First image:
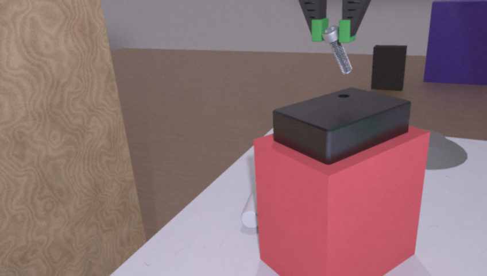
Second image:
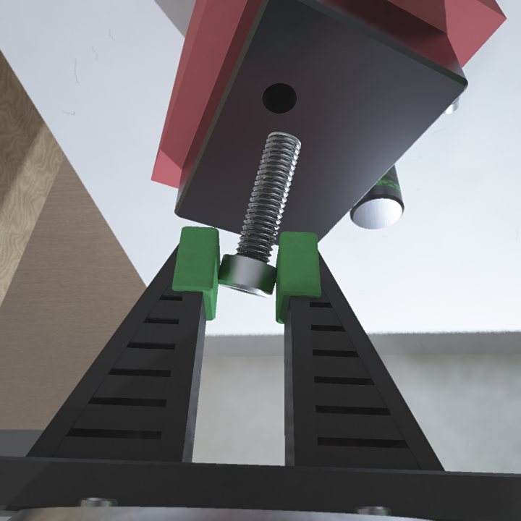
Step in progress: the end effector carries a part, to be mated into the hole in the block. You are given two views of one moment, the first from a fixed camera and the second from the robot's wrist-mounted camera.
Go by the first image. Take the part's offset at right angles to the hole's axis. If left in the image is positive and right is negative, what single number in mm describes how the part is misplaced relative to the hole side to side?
-1.6 mm

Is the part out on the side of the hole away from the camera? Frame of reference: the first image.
Yes

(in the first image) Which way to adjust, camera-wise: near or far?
Near.

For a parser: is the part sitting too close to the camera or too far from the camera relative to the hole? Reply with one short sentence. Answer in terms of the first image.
It is too far from the camera.

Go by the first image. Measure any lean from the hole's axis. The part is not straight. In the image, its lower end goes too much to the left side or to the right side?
right

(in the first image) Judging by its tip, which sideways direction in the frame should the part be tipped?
Left

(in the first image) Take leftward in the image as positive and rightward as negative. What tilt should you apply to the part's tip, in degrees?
20.6°

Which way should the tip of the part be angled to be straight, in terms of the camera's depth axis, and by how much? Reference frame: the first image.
Toward the camera, 20.4°

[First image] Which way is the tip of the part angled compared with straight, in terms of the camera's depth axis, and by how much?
Away from the camera, 20.4°

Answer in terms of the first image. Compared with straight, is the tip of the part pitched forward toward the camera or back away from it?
The tip is pitched back away from the camera.
